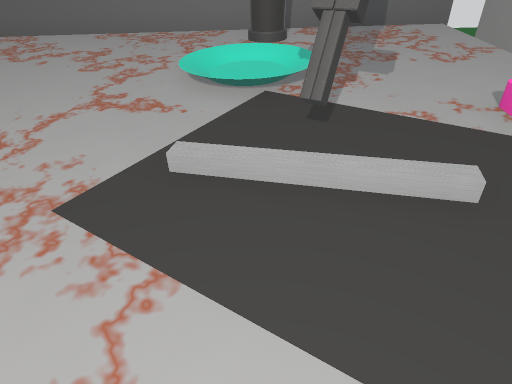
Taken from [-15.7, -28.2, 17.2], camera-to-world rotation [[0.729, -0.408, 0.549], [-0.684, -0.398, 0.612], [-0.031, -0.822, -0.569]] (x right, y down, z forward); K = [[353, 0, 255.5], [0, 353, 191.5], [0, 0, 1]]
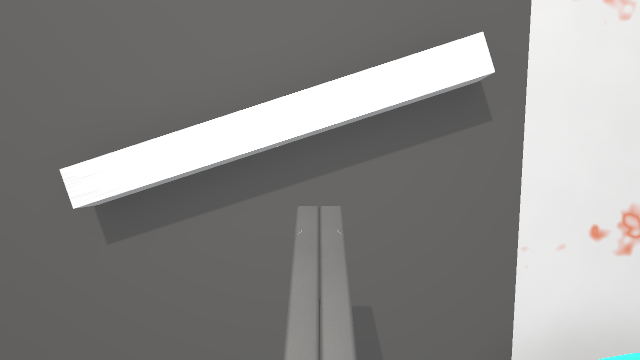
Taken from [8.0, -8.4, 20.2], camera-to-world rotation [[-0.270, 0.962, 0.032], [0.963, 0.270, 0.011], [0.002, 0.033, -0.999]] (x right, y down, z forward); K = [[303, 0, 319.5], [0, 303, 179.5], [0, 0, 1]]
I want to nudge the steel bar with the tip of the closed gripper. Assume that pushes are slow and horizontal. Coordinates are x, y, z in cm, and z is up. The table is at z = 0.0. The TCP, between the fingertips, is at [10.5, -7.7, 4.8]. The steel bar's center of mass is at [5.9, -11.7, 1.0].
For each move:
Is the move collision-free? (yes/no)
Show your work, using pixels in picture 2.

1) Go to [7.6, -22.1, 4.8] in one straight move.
Path of the gripper's tip: [319, 220] to [58, 87]
Height above the table: 4.8 cm to 4.8 cm
Nothing is in the way.
Answer: yes
